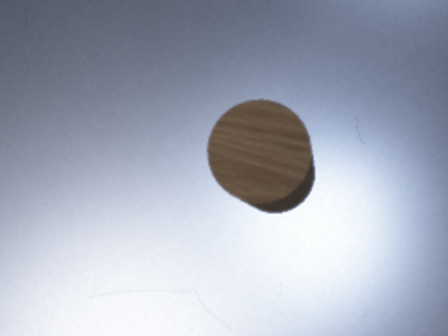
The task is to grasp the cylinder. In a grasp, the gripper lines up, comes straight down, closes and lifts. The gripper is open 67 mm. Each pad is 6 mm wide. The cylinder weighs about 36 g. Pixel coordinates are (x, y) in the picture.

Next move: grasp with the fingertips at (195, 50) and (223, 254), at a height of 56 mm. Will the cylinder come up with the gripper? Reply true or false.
false
